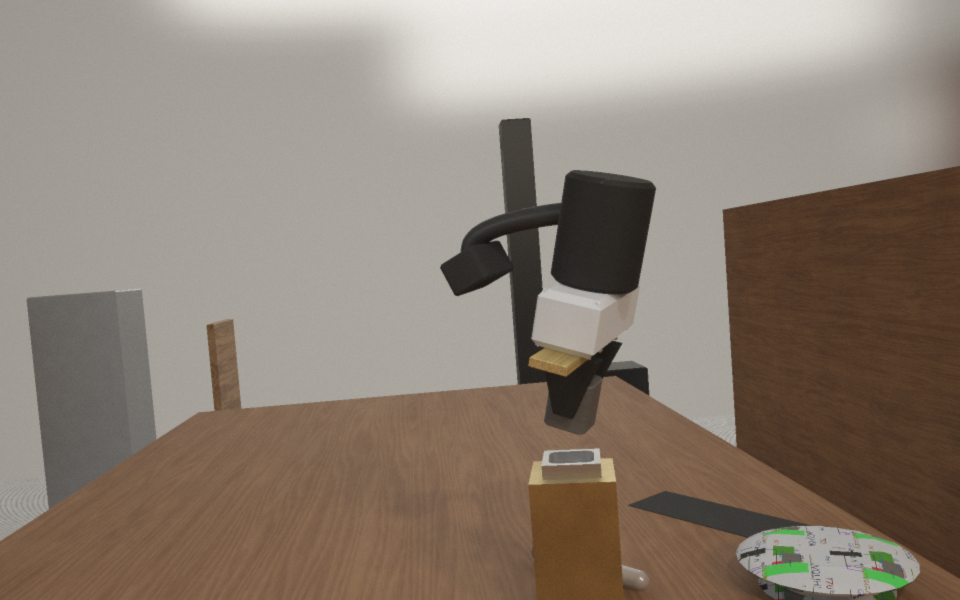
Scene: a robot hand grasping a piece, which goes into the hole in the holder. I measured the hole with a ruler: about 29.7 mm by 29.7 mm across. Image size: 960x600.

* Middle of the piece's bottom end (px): (569, 423)
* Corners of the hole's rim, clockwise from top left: (549, 452), (593, 450), (594, 462), (547, 463)
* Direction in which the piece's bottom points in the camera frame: [-0.12, 0.96, 0.25]
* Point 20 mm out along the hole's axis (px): (569, 427)
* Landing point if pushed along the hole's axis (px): (571, 456)
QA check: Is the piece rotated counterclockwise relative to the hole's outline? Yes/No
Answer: No
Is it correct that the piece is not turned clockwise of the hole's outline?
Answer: No
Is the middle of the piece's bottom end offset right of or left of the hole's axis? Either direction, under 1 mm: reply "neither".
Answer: neither
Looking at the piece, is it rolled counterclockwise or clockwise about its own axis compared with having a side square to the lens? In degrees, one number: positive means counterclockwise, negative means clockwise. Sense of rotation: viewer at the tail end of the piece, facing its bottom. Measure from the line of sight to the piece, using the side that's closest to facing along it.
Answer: -16
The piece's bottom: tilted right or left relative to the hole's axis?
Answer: Left
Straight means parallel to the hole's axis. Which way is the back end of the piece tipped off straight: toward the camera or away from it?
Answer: The back end is tipped toward the camera.
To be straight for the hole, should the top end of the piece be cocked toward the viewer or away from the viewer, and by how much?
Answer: Away from the viewer, 11°
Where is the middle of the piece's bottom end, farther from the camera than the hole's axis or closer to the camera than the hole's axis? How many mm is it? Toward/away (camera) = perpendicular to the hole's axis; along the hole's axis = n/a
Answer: Hard to tell from this view: somewhere between 9.0 mm closer and 2.0 mm farther. I'd look again from closer, or from another side.
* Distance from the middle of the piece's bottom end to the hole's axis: 0.3 mm
